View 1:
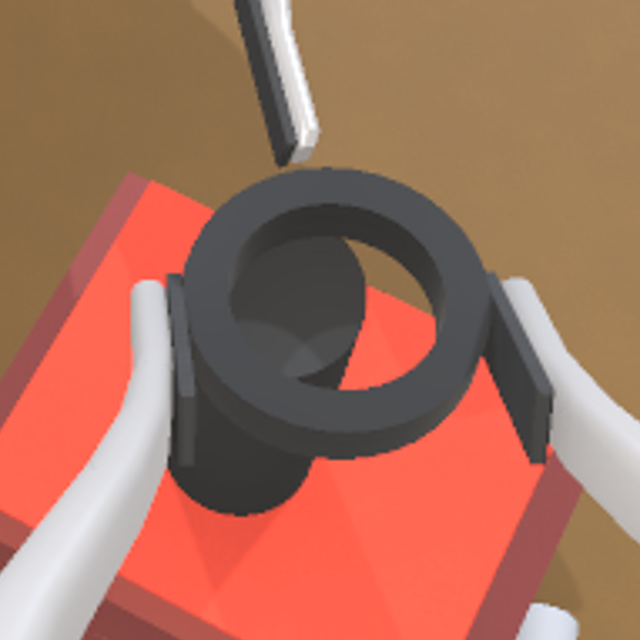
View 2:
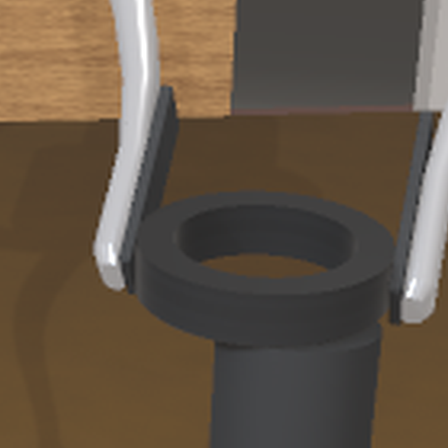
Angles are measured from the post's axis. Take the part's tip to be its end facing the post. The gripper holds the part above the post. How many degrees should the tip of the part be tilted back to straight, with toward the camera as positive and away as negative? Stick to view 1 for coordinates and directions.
-6°
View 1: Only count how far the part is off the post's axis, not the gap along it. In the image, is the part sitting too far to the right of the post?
Yes
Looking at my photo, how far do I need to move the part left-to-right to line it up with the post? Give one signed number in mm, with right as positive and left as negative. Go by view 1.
-7.0 mm
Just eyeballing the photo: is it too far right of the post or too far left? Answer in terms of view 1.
It's too far right.
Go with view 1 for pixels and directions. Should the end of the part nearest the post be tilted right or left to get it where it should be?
left
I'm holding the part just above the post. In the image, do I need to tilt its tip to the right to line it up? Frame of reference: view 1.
No
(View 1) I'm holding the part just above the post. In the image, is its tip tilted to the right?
Yes
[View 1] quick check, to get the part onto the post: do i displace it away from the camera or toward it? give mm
away from the camera, 3.1 mm
